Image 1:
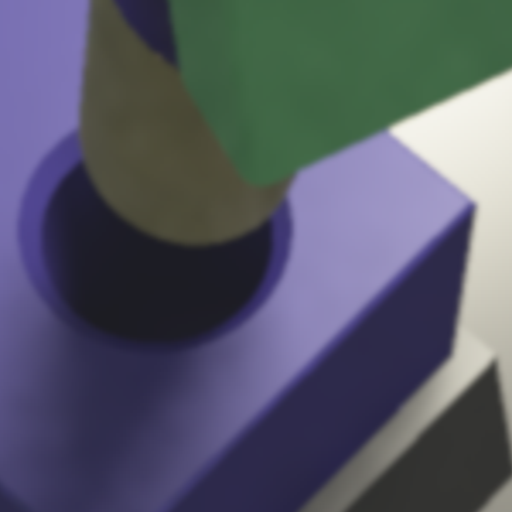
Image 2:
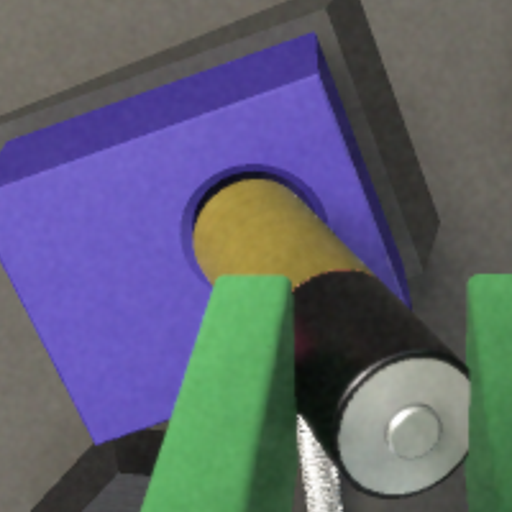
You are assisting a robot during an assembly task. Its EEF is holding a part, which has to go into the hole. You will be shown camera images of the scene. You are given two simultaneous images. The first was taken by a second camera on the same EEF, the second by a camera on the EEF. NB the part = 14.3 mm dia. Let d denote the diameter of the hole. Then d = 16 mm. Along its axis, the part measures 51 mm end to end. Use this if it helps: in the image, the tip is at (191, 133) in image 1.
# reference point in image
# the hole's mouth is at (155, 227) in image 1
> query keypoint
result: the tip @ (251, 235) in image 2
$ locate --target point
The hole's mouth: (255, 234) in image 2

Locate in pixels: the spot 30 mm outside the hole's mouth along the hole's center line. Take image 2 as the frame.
(248, 338)

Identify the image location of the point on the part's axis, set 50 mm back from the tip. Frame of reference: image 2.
(410, 427)

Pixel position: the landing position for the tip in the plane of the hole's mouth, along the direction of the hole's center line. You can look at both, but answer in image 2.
(253, 209)

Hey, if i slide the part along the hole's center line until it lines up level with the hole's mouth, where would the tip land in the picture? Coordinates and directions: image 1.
(199, 206)

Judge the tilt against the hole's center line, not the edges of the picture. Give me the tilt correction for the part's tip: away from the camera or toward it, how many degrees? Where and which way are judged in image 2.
Toward the camera, 2°

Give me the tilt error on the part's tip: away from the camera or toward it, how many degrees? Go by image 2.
Away from the camera, 2°

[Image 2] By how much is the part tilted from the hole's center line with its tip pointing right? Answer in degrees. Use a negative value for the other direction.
-17

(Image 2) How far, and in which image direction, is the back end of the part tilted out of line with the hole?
17° to the right

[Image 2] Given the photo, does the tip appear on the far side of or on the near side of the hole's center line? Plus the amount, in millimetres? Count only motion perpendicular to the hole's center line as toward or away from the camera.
Near side, 3.3 mm

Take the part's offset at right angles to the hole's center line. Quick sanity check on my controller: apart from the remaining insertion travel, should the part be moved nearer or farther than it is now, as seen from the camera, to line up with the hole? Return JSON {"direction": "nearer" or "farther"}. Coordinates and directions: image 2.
{"direction": "farther"}
